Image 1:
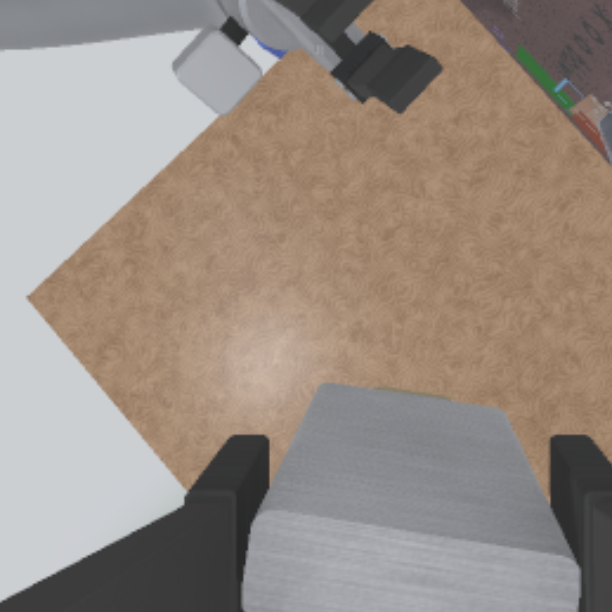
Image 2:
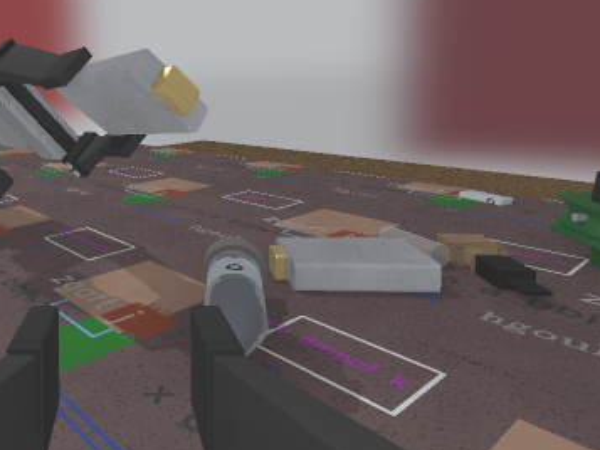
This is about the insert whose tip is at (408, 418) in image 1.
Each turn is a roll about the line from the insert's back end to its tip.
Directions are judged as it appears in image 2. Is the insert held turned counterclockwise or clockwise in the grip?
counterclockwise

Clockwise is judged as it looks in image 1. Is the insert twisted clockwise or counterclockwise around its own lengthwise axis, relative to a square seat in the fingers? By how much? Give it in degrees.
9° clockwise
